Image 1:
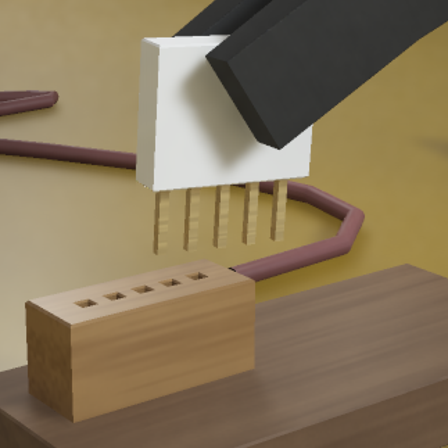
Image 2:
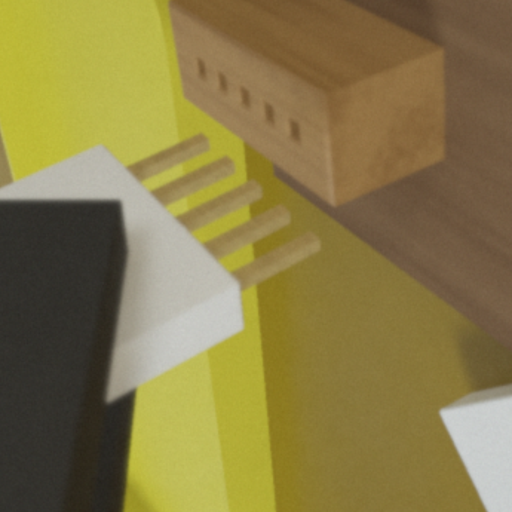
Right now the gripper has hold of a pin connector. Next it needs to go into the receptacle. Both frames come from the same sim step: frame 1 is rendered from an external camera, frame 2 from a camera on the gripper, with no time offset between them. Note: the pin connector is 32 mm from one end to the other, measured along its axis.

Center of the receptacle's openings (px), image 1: [142, 289]
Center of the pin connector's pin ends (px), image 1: [219, 246]
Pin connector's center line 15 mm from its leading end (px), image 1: [225, 151]
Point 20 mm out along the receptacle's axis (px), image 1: [140, 161]
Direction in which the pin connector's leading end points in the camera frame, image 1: [-0.05, 0.95, 0.29]
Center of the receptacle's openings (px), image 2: [243, 97]
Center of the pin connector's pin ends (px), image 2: [257, 188]
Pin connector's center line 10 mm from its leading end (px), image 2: [176, 228]
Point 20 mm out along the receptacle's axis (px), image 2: [81, 159]
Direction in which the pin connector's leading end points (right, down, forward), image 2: [0.82, -0.44, 0.37]
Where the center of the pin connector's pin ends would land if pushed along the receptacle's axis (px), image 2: [303, 169]
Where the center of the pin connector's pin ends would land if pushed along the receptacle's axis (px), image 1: [219, 281]
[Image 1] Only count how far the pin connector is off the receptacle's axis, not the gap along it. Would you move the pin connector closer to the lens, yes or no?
Yes
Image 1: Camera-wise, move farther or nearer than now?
Nearer
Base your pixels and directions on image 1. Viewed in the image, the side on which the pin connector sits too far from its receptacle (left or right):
Right
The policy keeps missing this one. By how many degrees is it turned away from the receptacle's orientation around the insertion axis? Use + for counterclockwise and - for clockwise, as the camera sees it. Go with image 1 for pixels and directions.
-9°
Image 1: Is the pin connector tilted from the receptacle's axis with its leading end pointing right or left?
Left
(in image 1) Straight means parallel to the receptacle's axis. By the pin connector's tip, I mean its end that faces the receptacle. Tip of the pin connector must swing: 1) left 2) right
2
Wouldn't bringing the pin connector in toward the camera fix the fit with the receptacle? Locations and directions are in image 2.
No
